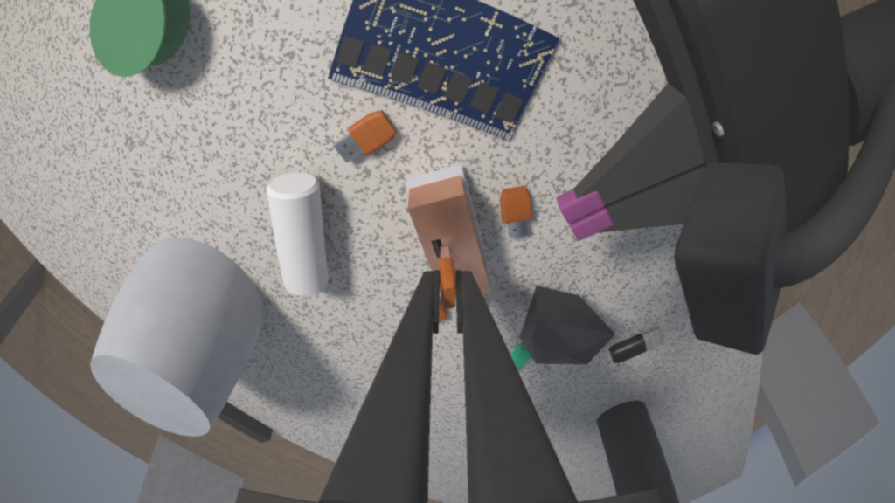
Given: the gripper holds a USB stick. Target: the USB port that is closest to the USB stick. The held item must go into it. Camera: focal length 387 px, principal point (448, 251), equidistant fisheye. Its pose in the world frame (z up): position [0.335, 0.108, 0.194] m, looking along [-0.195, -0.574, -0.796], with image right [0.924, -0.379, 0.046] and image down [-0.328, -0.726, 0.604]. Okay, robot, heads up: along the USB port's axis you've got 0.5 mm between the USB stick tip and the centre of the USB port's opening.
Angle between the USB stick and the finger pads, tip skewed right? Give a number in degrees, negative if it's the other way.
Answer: -5
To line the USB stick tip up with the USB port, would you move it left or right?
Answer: left
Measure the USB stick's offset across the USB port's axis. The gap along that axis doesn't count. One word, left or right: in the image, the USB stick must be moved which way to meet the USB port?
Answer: left
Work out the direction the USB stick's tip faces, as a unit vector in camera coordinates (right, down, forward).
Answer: [-0.09, -0.64, 0.77]
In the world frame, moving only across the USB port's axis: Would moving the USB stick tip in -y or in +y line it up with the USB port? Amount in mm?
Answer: +y, 4.4 mm
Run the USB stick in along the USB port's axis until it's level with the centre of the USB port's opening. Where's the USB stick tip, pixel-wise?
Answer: (444, 254)
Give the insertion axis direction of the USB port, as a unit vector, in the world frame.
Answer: [0.00, 0.00, -1.00]
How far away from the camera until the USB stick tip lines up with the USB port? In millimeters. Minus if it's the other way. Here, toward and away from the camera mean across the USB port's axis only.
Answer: -3.8
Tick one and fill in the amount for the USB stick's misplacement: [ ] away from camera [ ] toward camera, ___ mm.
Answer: Away from camera, 3.8 mm
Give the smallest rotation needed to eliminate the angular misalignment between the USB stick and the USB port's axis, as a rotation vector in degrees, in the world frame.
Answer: [-3, -2, 0]
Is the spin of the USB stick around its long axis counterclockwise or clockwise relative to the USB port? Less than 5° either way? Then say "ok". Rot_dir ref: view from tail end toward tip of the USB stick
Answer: clockwise
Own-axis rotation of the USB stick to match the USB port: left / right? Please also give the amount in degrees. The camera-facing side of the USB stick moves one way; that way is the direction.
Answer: left, 15°
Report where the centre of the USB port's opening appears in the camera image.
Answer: (438, 249)
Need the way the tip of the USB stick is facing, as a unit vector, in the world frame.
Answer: [-0.03, 0.06, -1.00]
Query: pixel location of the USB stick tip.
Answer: (444, 255)
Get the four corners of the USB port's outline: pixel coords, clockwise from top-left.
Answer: (431, 241), (440, 238), (446, 256), (437, 259)
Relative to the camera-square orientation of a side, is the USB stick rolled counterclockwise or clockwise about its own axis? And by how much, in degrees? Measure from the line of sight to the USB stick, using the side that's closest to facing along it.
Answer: clockwise, 6°
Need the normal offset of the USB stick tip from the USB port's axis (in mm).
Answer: 4.5 mm
